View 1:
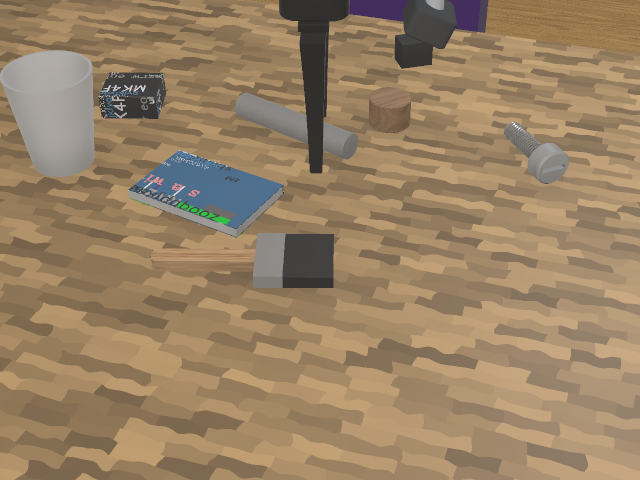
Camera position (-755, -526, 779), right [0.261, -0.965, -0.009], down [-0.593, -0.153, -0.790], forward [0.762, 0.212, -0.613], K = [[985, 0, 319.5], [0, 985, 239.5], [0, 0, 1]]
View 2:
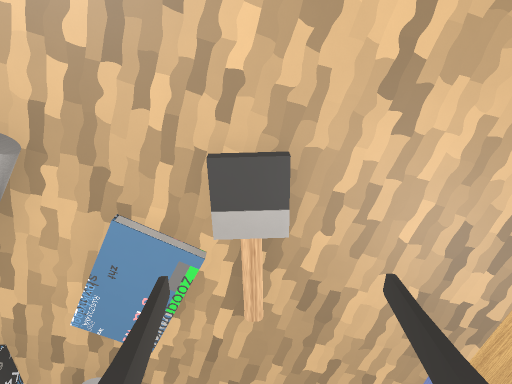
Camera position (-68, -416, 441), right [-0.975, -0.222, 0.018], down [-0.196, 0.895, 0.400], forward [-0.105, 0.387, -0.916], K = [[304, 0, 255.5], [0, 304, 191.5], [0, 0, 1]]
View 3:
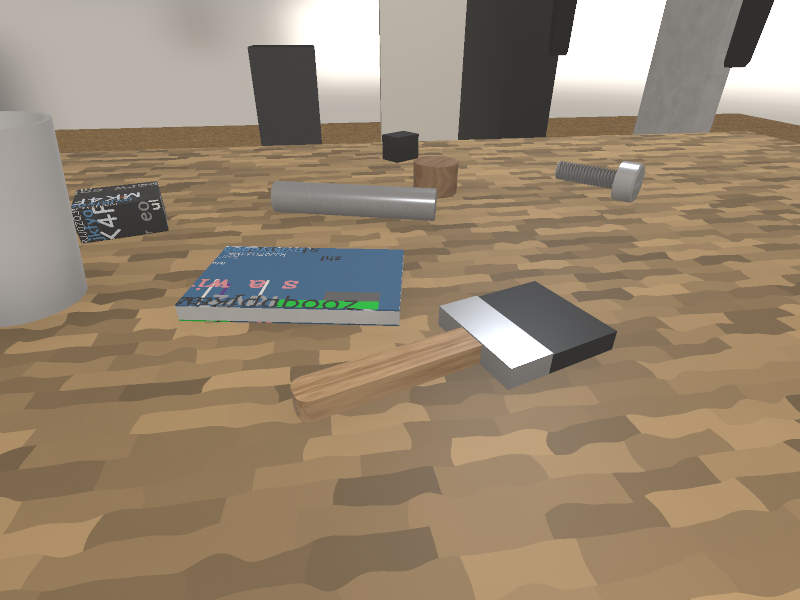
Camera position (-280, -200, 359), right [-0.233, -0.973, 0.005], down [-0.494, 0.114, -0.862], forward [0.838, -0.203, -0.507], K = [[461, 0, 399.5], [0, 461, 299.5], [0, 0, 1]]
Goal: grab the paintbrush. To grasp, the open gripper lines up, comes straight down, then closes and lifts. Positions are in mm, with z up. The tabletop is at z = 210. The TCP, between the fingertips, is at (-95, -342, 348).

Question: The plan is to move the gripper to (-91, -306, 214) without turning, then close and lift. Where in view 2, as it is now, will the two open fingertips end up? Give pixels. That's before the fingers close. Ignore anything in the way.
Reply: (199, 207) and (298, 206)

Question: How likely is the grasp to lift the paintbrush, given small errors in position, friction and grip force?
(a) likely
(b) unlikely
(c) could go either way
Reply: a

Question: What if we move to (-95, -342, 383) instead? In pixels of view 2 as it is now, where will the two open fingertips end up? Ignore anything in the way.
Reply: (137, 370) and (435, 366)
